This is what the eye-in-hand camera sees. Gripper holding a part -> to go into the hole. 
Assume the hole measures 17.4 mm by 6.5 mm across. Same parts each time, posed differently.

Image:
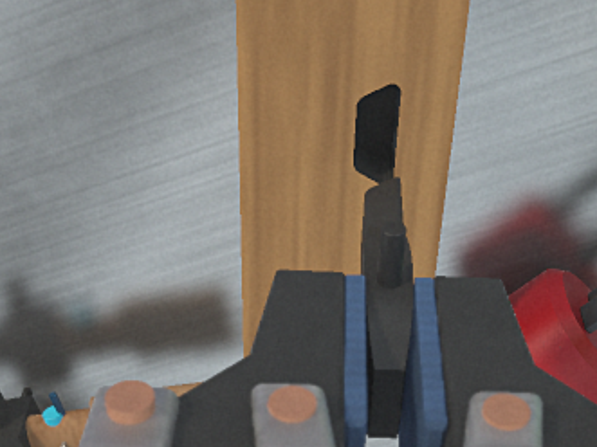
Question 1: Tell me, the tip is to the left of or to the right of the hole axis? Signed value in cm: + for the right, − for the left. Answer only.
0.00

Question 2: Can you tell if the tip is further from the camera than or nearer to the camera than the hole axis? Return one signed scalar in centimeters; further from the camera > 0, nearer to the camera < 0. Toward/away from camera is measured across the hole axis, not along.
0.00

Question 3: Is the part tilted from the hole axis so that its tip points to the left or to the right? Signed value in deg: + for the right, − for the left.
0
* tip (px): (379, 223)
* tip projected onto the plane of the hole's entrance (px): (376, 136)

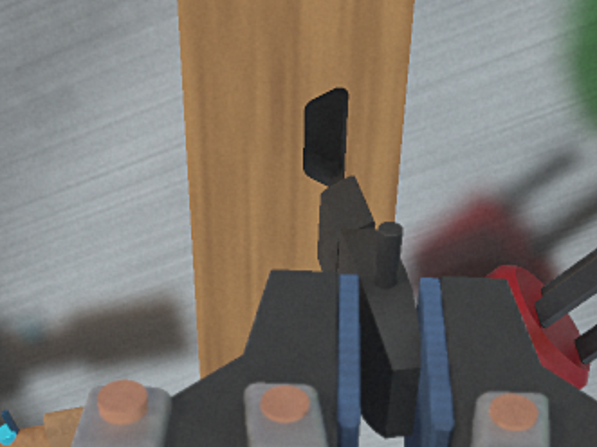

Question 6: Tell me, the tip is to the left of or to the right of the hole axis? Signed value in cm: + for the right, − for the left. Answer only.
0.02

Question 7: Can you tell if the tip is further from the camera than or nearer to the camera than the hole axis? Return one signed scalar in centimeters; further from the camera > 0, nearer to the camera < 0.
-0.02

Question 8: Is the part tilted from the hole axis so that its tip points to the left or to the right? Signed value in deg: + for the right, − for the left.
-9
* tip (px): (334, 223)
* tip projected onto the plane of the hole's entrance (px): (326, 138)
